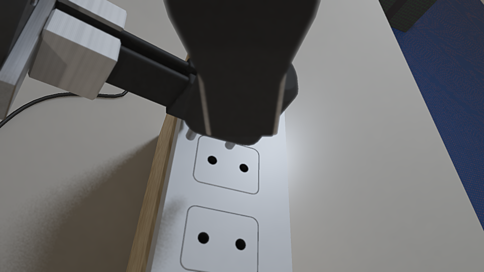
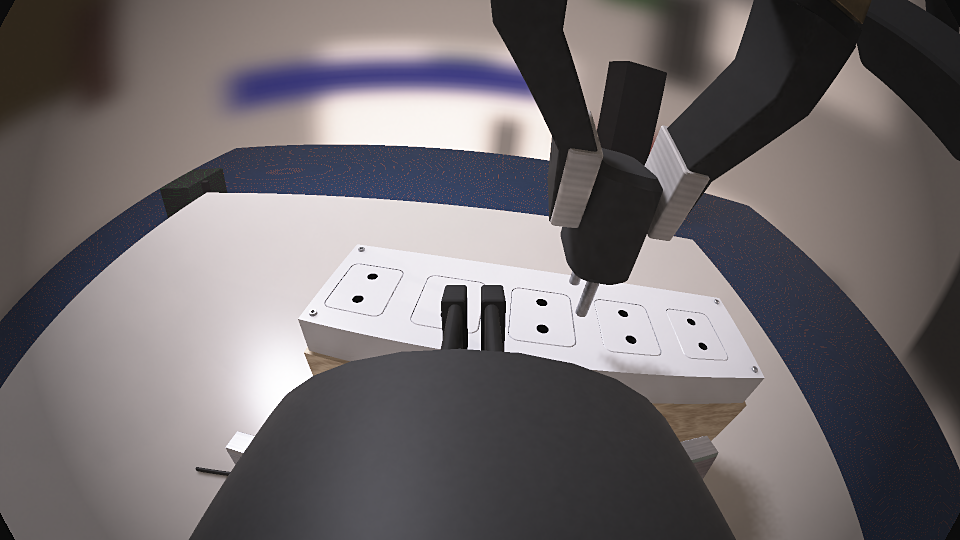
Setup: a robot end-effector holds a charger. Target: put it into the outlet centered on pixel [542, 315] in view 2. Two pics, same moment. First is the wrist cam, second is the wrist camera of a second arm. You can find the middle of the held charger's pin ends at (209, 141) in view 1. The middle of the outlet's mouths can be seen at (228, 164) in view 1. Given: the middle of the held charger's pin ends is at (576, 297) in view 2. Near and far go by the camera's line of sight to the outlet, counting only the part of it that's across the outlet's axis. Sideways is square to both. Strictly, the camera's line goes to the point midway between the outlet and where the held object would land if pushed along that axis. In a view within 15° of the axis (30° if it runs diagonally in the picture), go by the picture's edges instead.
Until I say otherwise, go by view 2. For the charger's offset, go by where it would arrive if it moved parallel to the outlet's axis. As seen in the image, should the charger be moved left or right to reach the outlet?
Left

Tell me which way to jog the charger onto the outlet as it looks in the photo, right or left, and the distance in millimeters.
Left, 12 millimeters
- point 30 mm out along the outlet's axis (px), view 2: (556, 261)
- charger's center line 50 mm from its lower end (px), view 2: (619, 173)
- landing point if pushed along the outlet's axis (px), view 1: (194, 168)
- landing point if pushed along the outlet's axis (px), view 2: (560, 345)

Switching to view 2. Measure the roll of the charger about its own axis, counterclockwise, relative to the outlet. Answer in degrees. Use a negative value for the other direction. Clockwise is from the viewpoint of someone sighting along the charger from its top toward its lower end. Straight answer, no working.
2

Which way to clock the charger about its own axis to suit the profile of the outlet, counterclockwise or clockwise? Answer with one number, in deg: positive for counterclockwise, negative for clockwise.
-2

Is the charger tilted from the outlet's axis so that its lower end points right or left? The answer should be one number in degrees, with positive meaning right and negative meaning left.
-2
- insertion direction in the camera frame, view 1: [-0.38, 0.54, 0.75]
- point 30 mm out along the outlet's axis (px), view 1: (249, 135)

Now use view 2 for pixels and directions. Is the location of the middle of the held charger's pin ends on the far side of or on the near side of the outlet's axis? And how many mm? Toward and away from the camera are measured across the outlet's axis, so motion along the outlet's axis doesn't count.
near side, 16 mm

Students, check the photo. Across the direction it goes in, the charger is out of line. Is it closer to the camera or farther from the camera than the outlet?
Closer

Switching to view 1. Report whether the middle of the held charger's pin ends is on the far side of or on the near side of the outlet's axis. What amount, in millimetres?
near side, 14 mm
